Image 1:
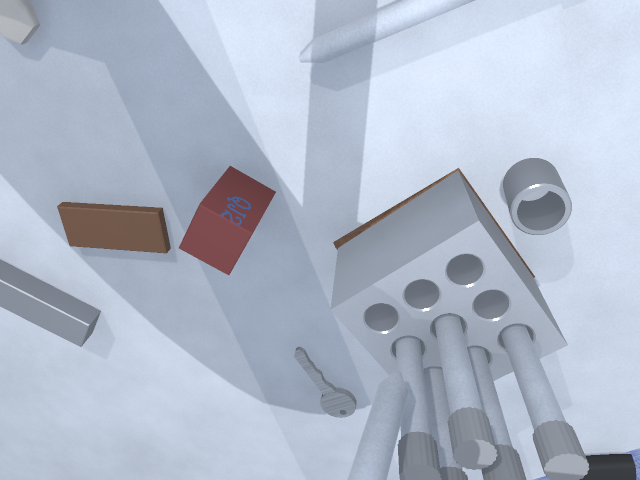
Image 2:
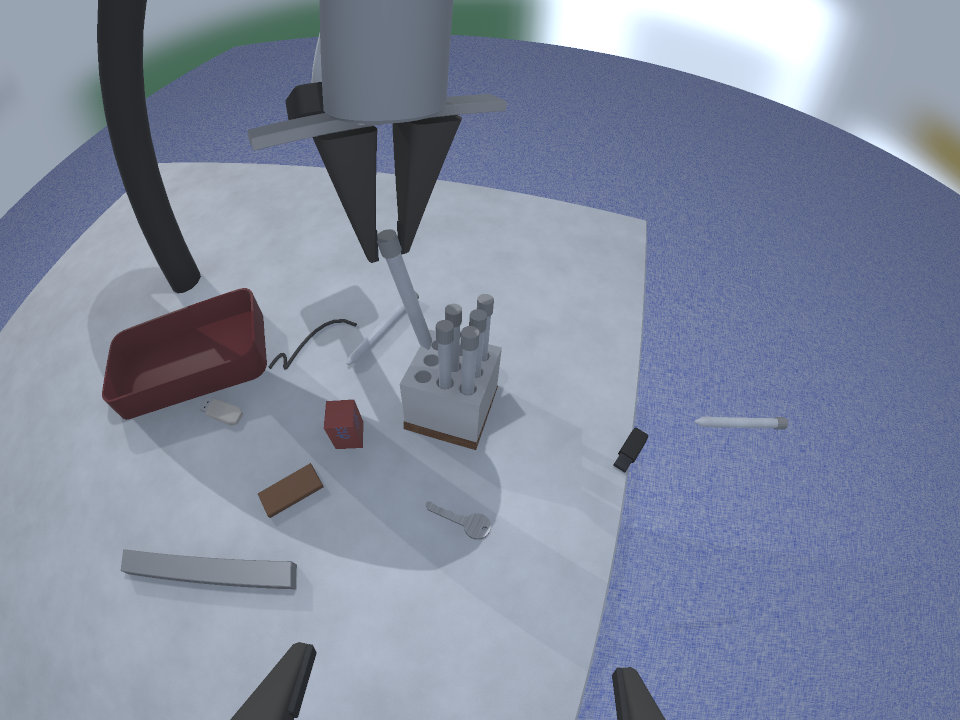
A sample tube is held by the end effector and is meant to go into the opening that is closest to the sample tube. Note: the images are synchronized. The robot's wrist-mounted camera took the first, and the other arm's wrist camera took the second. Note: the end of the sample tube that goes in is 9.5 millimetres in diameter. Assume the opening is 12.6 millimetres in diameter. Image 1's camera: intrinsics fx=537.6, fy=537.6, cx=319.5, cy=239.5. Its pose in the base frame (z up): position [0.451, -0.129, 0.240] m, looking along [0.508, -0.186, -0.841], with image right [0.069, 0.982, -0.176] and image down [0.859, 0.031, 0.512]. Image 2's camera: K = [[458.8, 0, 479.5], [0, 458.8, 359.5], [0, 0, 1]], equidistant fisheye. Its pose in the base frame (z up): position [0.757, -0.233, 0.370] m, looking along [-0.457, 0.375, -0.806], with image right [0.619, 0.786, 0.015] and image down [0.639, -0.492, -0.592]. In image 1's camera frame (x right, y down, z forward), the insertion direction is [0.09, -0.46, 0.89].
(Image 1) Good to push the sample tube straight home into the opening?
Not yet. Swing the sample tube's back end 13 degrees to the right, pivoting on its tip. Shift the sample tube 5 mm to the left and 2 mm nearer to the camera. Then guide it straight in.
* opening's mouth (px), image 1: (381,318)
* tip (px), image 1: (397,373)
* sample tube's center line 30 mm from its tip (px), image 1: (378,442)
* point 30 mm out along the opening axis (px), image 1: (382,373)
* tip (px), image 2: (428,348)
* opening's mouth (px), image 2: (423,376)
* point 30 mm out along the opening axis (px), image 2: (421,348)
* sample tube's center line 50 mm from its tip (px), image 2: (410,301)
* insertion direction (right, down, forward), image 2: [-0.05, 0.68, 0.74]
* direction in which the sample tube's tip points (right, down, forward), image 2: [0.14, 0.58, 0.80]
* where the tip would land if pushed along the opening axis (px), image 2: (429,374)
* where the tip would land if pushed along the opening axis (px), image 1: (394,322)
